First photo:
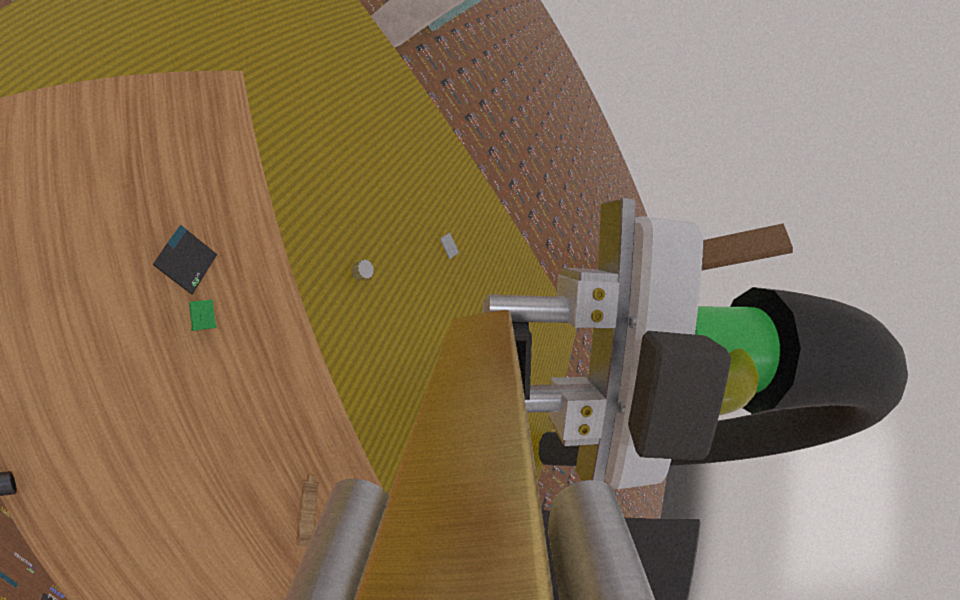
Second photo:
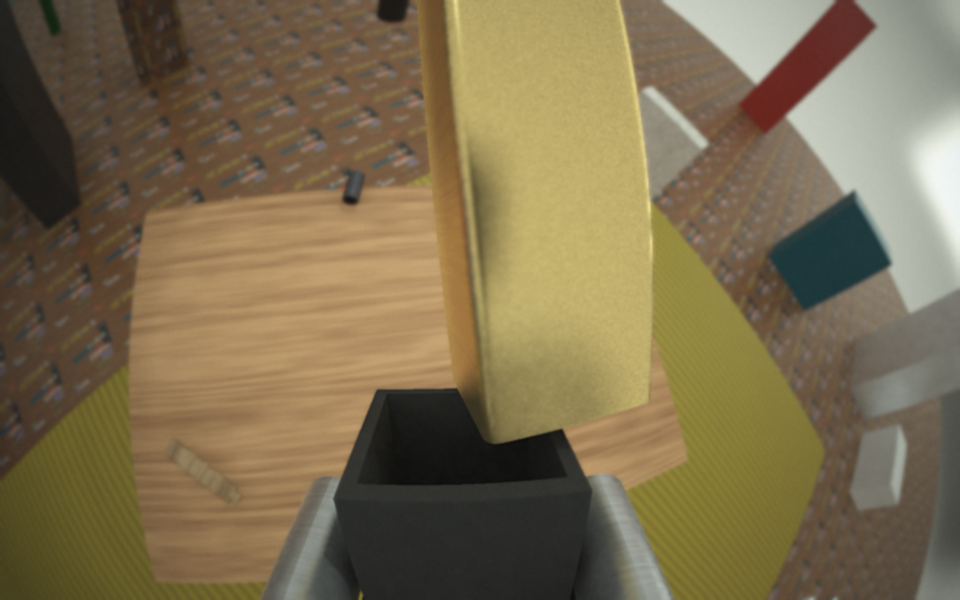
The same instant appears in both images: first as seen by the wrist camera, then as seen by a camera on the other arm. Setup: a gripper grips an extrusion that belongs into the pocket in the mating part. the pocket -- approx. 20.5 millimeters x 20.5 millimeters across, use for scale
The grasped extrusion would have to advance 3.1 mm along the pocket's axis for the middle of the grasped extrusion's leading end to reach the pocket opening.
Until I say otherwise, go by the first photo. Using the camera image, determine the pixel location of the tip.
[485, 342]

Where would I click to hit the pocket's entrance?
[496, 369]

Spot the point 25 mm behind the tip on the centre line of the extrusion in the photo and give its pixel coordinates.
[483, 371]

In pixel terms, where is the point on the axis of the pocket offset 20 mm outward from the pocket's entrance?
[498, 389]

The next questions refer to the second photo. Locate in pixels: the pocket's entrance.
[460, 430]

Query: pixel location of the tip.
[543, 388]

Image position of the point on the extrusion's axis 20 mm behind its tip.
[532, 227]

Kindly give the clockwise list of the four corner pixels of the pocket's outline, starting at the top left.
[386, 393], [531, 389], [568, 477], [356, 483]

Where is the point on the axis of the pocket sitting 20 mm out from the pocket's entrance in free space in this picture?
[455, 258]

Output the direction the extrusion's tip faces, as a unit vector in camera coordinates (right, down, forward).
[0.09, 0.98, 0.20]

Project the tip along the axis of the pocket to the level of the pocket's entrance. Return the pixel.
[542, 410]

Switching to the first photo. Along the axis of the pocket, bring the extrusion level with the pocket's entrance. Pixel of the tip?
[485, 339]

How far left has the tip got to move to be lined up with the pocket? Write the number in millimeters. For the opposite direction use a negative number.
-3

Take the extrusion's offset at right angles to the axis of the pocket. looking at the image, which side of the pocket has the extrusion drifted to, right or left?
left

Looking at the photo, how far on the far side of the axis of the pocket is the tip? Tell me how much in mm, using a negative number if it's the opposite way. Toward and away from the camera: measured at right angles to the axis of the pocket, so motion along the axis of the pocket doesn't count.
-11

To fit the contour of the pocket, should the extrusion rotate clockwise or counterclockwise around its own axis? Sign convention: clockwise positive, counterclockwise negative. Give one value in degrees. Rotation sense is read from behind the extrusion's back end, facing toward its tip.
10

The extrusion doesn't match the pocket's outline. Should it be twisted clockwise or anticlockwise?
clockwise

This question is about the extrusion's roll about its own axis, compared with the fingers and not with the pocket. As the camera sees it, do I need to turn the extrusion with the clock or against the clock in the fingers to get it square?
with

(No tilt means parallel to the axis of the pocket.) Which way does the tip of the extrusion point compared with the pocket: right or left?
Right

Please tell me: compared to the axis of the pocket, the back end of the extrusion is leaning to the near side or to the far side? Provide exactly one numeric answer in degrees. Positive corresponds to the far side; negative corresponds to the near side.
5

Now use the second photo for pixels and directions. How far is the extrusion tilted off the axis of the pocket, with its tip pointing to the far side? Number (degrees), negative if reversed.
-1
